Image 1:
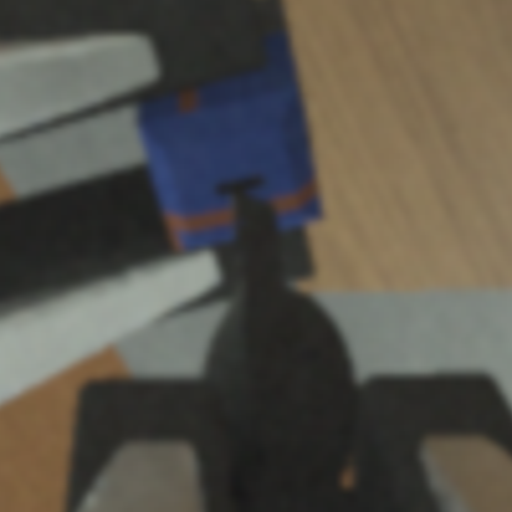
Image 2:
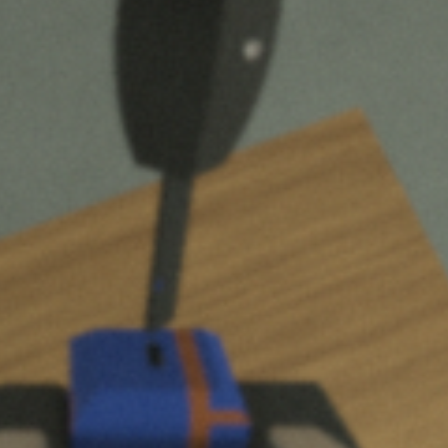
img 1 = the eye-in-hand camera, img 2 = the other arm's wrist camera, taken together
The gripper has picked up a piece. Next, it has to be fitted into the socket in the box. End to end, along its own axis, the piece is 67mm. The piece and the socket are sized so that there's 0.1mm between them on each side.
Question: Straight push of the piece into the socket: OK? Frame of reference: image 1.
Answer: No. Tilt the piece's back end 4 degrees toward the viewer, pivoting on its tip. Roll it 37 degrees anticlockwise, as seen from its back end. Move the piece 1.2 mm to the left. Then guide it straight in.

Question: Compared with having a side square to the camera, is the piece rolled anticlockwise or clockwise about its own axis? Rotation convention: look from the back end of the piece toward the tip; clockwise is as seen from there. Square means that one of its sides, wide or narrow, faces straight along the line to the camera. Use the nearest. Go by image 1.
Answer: Clockwise
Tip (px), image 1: (253, 201)
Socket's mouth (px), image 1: (240, 185)
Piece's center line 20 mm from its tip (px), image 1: (269, 341)
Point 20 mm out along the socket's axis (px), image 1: (250, 311)
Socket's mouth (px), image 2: (154, 354)
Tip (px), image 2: (159, 324)
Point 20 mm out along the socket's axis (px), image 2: (167, 144)
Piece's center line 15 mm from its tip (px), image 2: (179, 167)
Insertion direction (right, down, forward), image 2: [0.00, 0.84, 0.55]
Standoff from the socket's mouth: 2.7 mm
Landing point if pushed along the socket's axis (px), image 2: (157, 349)
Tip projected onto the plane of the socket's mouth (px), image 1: (251, 186)
